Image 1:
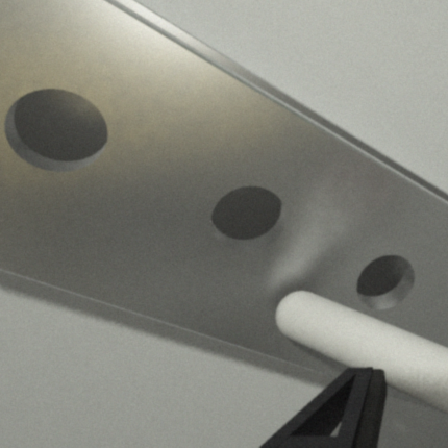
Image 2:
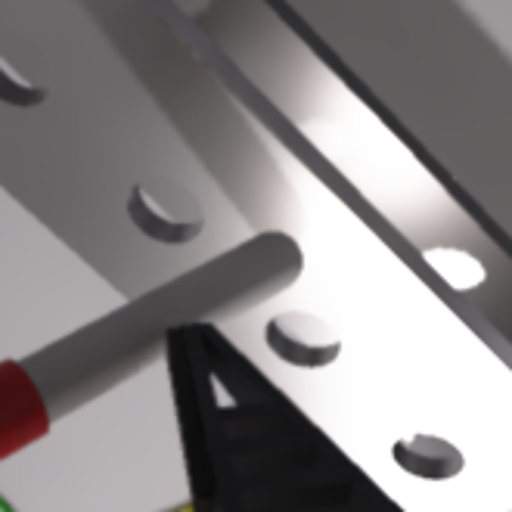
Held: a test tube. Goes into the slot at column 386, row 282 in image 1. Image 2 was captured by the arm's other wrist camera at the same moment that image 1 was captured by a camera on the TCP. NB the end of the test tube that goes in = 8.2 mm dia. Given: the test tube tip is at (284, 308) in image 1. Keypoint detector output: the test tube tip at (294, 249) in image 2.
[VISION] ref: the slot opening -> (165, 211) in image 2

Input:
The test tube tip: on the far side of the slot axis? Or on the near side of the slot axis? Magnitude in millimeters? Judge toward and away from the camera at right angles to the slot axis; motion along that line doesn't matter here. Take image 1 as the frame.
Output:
6.0 mm to the near side

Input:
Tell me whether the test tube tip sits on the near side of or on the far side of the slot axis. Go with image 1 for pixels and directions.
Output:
Near side

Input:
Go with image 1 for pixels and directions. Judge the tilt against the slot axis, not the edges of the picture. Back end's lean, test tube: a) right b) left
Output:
a
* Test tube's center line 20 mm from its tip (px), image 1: (373, 347)
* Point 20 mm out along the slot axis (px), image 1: (427, 343)
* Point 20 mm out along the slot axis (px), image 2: (112, 304)
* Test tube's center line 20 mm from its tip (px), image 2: (180, 312)
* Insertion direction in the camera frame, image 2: [0.33, -0.62, 0.71]
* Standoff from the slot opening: 0.8 mm
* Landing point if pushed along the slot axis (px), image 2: (296, 245)
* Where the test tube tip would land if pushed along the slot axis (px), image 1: (283, 305)

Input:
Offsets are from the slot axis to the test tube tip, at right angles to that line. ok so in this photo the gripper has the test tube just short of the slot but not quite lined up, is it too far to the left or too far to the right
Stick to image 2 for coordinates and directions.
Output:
too far to the right

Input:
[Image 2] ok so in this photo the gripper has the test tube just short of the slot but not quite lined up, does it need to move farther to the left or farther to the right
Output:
farther to the left
